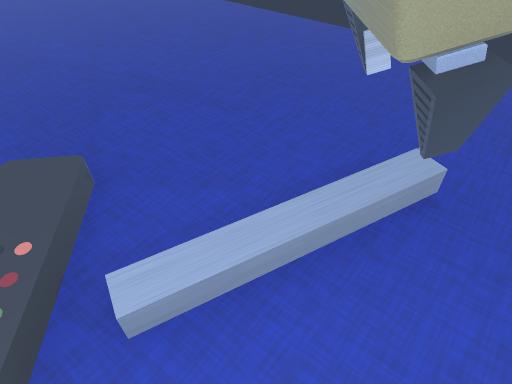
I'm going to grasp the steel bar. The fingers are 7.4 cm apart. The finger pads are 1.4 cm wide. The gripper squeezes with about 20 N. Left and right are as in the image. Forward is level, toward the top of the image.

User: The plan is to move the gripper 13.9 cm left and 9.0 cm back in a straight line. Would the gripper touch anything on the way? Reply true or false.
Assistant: false
